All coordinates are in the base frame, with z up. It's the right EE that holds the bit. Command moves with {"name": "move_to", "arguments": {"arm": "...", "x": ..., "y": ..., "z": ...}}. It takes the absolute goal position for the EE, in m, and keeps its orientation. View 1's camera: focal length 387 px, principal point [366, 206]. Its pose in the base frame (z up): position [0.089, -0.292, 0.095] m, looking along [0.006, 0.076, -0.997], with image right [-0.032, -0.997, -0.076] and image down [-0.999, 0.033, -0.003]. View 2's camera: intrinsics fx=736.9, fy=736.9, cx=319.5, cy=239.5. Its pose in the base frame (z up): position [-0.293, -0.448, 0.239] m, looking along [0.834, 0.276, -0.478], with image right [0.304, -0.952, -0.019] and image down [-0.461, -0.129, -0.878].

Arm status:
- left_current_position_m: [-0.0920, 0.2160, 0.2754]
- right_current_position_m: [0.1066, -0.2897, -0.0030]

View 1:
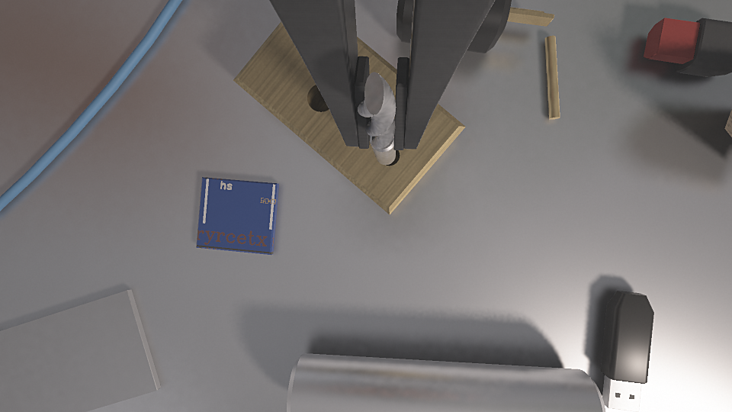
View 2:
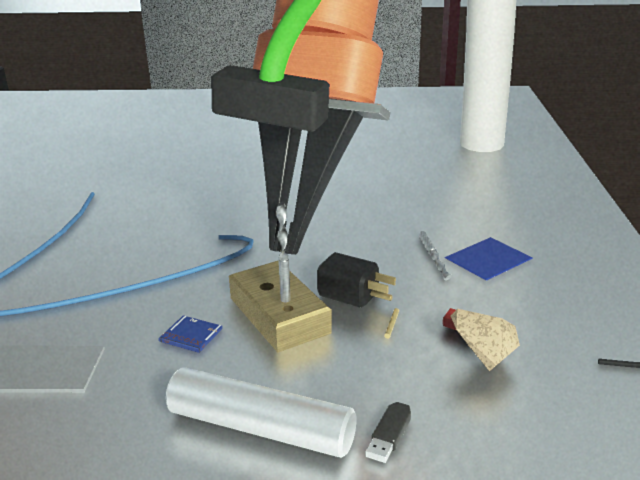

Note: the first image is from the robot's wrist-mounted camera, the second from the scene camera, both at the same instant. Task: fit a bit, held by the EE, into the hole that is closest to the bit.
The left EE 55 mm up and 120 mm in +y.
{"name": "move_to", "arguments": {"arm": "left", "x": -0.0920, "y": 0.3360, "z": 0.3304}}
